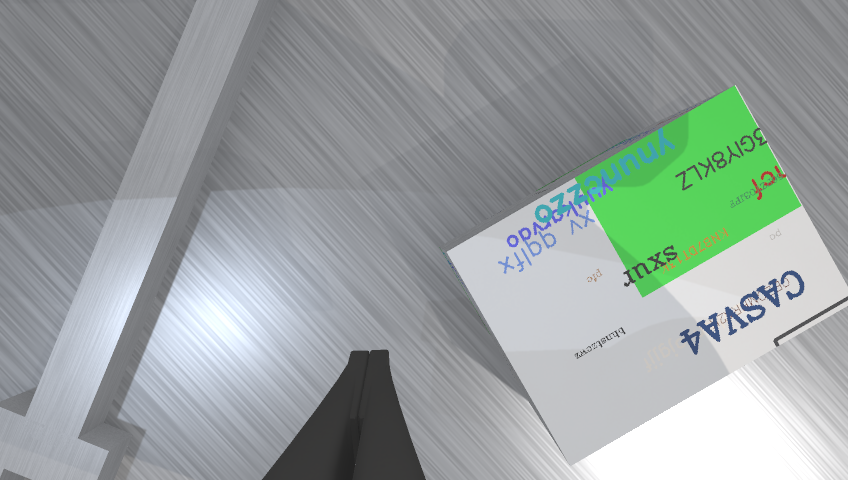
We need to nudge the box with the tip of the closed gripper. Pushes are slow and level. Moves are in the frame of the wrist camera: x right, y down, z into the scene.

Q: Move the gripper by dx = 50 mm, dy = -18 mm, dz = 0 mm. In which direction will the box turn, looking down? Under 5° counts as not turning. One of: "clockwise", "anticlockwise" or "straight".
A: straight
